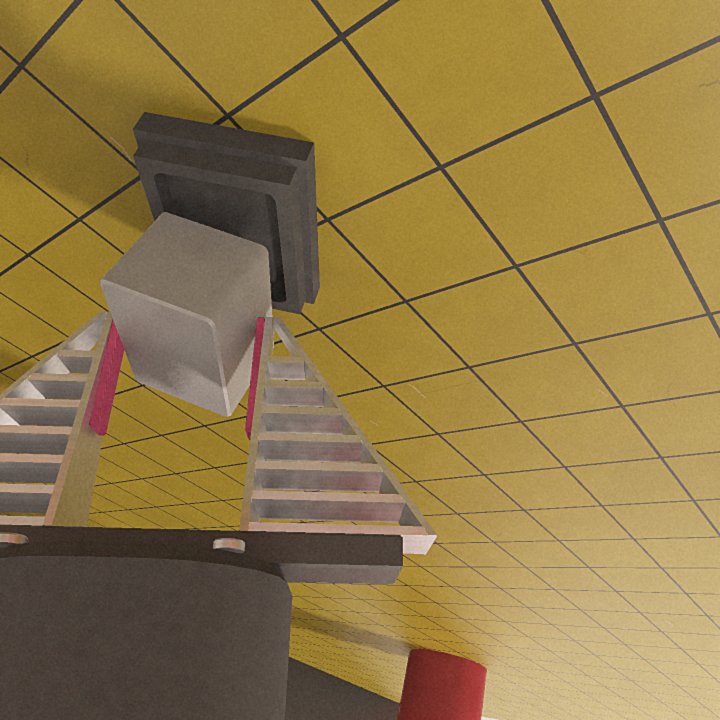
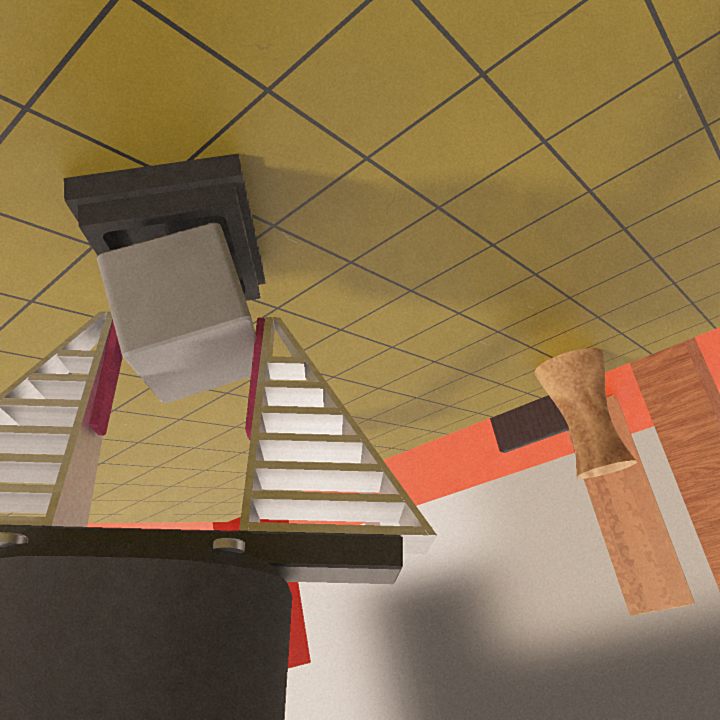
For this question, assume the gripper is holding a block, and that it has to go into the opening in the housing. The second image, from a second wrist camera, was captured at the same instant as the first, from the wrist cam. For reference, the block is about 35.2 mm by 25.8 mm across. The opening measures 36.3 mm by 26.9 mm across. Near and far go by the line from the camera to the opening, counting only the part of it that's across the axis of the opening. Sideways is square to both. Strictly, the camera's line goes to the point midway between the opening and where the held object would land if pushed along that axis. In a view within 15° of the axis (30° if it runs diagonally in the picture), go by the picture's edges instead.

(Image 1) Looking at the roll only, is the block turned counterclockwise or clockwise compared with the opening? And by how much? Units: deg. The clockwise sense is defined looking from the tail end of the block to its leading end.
clockwise, 1.1 deg
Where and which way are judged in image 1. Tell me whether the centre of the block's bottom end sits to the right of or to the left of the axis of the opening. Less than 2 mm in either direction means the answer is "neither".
right
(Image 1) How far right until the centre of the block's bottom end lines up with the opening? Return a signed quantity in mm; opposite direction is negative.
-3
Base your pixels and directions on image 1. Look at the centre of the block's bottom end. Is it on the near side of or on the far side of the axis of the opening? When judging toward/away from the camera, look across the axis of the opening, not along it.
far side
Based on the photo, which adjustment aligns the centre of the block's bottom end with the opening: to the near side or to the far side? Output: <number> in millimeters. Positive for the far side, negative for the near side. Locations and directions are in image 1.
-6
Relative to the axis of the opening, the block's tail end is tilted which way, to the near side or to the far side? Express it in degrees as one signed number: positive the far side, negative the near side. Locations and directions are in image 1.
-0.5
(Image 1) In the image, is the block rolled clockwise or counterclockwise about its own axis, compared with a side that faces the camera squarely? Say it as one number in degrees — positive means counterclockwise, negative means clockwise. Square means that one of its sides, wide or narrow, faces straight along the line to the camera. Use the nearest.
28.9
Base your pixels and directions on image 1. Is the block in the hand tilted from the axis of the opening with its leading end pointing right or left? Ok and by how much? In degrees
right, 9.7 deg
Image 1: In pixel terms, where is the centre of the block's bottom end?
(222, 283)
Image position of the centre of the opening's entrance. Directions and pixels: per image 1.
(225, 243)
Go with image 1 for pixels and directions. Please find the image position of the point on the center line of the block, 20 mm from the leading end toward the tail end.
(177, 345)
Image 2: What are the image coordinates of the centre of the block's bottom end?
(175, 275)
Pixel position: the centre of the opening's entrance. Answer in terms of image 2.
(181, 267)
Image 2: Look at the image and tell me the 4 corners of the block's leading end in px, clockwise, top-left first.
(97, 254), (216, 221), (236, 291), (141, 319)
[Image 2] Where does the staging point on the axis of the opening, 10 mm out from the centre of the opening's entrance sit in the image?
(185, 303)
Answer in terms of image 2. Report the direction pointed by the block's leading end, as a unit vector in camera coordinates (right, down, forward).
[-0.34, -0.89, 0.29]
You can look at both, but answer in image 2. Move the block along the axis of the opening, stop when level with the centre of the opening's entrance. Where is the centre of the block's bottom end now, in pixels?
(172, 252)
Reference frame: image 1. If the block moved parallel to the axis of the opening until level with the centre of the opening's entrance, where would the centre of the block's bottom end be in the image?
(232, 264)
